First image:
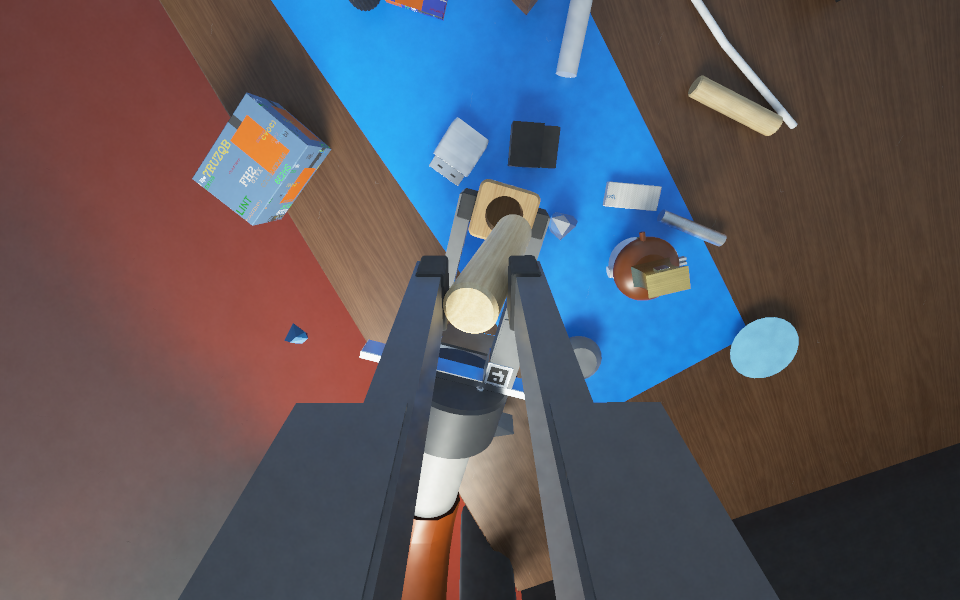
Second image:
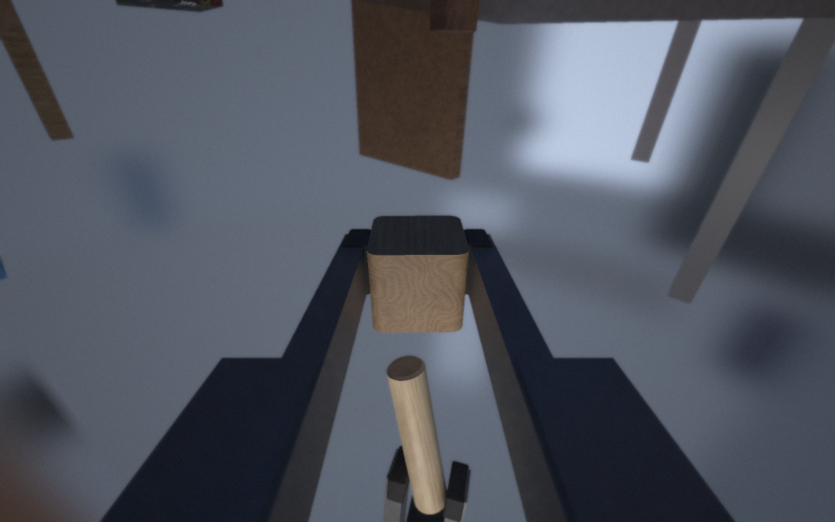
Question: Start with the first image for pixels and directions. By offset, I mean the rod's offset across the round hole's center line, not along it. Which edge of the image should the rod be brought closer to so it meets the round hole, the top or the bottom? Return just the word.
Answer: top
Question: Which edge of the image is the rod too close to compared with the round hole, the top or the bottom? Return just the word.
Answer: bottom
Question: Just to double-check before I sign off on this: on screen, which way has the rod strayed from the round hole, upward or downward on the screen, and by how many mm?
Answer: Downward, 4.8 mm
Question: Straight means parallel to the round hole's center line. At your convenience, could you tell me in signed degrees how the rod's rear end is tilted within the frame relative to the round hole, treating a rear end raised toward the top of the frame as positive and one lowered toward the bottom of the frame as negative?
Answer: -9°
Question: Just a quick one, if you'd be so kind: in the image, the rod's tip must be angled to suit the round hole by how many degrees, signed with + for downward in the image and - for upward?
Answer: +9°
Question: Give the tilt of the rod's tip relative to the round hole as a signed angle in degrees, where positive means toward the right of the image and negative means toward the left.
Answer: +12°
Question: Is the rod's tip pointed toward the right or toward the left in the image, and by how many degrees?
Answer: Toward the right, 12°
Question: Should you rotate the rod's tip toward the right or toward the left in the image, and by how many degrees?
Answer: Toward the left, 12°
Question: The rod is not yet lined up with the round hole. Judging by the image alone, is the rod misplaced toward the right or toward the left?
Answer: Toward the right
